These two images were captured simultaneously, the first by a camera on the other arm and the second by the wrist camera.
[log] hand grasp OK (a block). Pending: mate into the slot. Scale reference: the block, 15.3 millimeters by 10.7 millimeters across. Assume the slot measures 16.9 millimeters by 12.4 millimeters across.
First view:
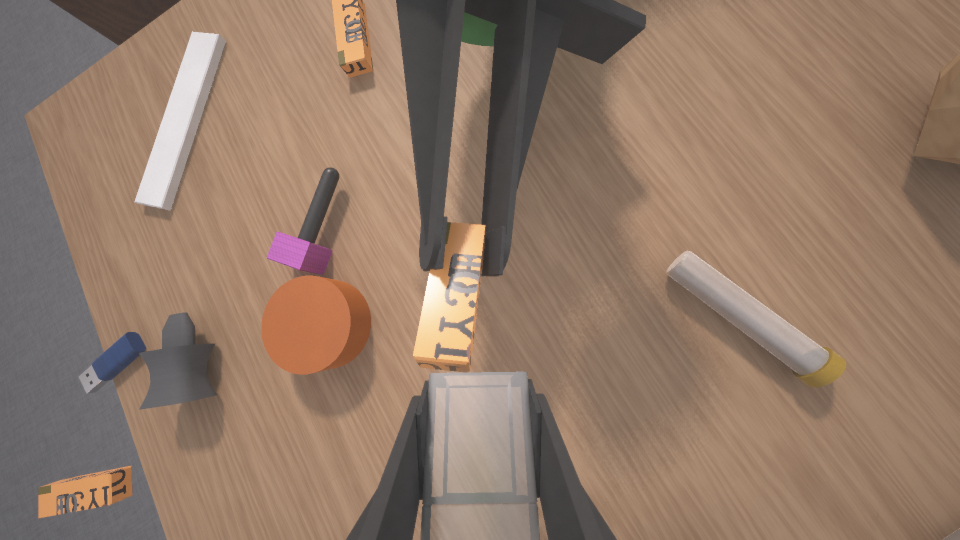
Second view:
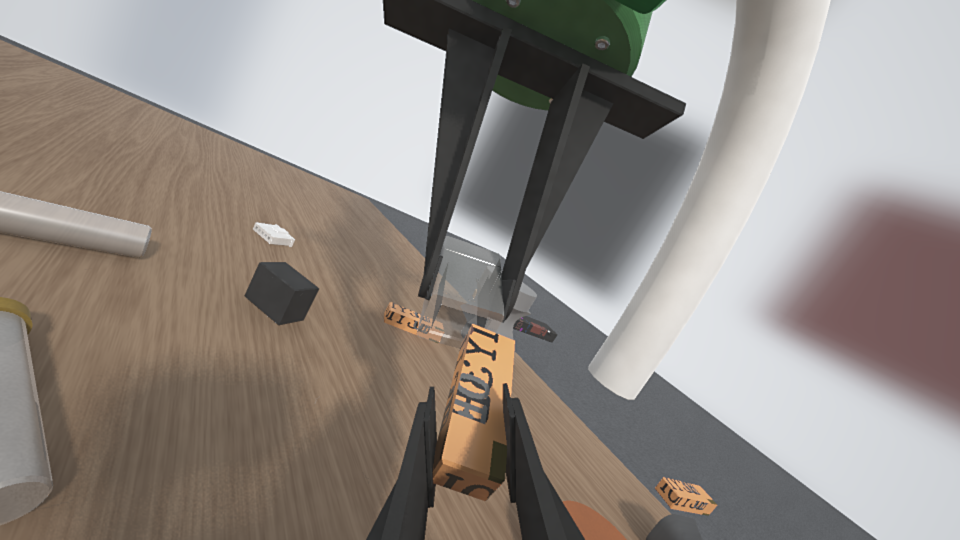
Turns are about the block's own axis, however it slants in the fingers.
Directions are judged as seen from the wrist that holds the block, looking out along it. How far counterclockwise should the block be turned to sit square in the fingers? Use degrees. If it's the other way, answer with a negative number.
22
